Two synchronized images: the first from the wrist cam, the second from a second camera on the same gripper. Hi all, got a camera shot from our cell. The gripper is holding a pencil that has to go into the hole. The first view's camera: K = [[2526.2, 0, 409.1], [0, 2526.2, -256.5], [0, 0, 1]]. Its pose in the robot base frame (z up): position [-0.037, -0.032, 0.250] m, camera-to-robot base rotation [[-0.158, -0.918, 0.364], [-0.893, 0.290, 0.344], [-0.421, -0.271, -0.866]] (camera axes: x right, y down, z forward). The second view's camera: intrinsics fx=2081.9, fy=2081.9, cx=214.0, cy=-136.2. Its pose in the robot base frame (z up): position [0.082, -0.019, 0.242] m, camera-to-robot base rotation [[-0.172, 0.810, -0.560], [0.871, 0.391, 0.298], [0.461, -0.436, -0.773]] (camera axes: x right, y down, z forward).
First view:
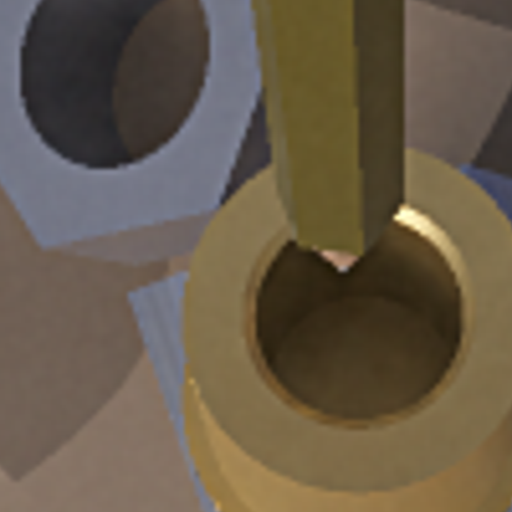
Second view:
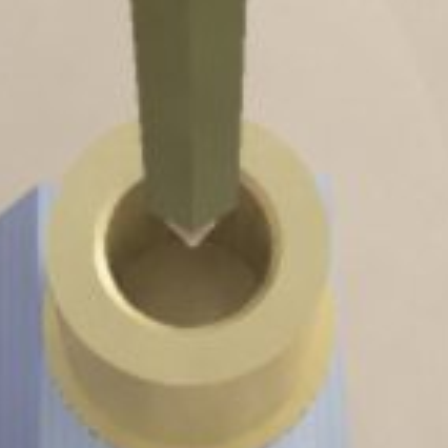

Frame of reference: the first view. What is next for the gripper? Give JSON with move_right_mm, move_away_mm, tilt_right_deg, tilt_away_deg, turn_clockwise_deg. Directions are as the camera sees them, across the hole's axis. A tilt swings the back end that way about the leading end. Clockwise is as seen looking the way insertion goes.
{"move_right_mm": 1.0, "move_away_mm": -2.0, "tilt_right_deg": 0, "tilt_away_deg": 0, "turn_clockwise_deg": 0}
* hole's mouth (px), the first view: (359, 311)
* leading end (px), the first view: (344, 263)
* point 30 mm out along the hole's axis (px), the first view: (352, 196)
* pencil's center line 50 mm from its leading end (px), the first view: (329, 29)
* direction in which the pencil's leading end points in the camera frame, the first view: [0.00, 0.47, 0.88]
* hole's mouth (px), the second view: (188, 241)
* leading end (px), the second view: (192, 241)
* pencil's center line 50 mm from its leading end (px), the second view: (188, 36)
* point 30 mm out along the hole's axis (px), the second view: (186, 135)
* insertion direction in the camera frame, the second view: [-0.01, 0.47, 0.88]
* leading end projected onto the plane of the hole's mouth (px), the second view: (192, 262)
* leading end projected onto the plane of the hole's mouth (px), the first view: (345, 288)
